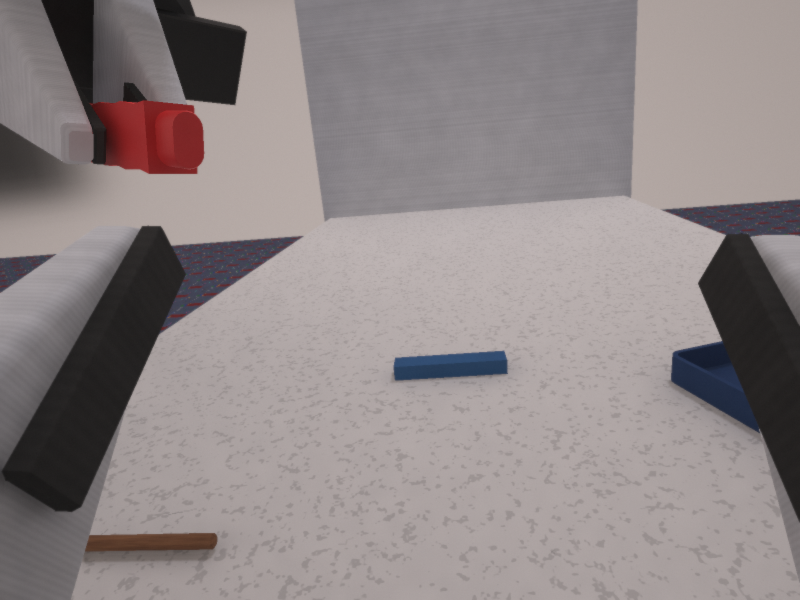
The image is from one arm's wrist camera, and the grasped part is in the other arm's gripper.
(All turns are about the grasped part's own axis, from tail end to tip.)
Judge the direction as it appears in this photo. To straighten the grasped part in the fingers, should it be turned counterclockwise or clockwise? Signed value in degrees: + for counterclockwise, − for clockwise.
0

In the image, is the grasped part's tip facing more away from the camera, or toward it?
Toward
